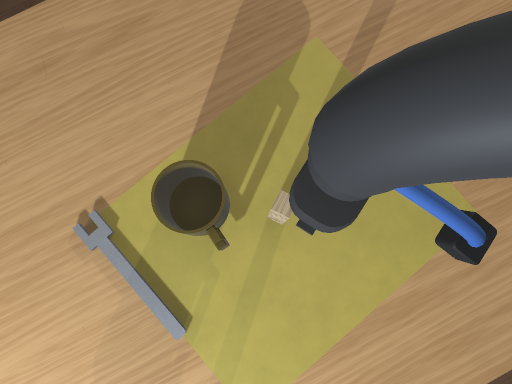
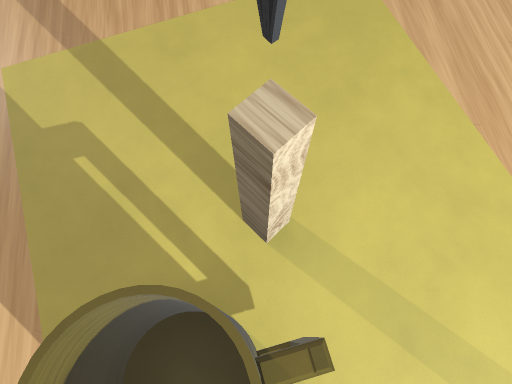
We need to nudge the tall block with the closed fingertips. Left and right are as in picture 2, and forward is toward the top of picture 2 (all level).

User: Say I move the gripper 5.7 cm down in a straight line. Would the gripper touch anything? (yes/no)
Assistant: no
